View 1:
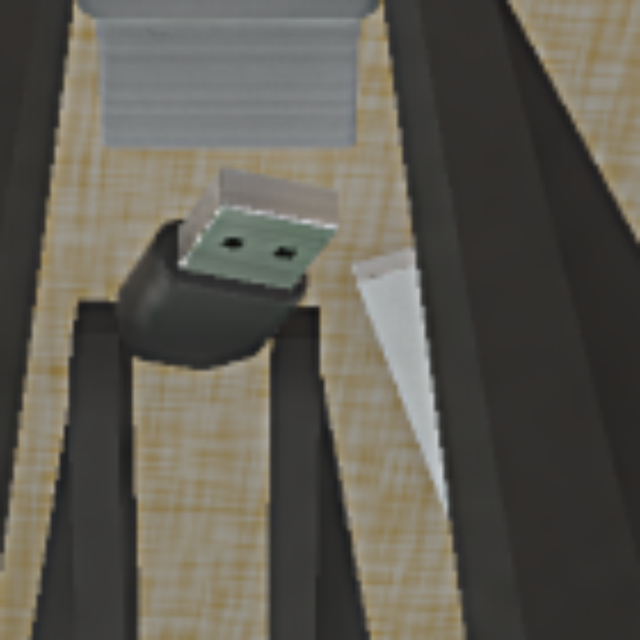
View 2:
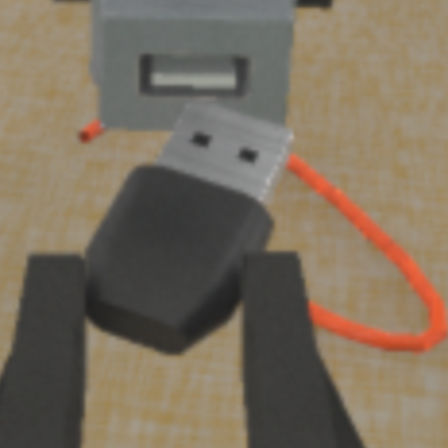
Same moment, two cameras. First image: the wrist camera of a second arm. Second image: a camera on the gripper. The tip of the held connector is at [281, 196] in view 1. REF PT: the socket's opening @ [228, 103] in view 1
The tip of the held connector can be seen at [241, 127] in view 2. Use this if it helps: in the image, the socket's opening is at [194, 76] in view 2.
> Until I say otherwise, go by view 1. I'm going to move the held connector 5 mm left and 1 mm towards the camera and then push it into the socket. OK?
Not yet. Tilt the held connector's tail end 22° right and 19° towards the camera, pivoting on its tip. Twist it 5° counterclockwise, as seen from its tail end. Then make that move, and push it straight in.
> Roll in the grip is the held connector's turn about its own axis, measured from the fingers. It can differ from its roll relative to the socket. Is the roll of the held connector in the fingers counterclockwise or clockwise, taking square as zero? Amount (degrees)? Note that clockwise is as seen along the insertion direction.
3° clockwise
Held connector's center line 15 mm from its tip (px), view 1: [222, 275]
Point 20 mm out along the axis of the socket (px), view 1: [228, 277]
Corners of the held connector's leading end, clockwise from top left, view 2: [191, 95], [295, 129], [290, 158], [188, 124]
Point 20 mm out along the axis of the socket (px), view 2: [197, 156]
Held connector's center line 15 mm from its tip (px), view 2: [190, 222]
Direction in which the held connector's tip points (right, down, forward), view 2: [0.38, -0.73, 0.57]
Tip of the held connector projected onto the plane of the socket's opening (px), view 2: [236, 84]
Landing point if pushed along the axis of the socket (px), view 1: [283, 97]
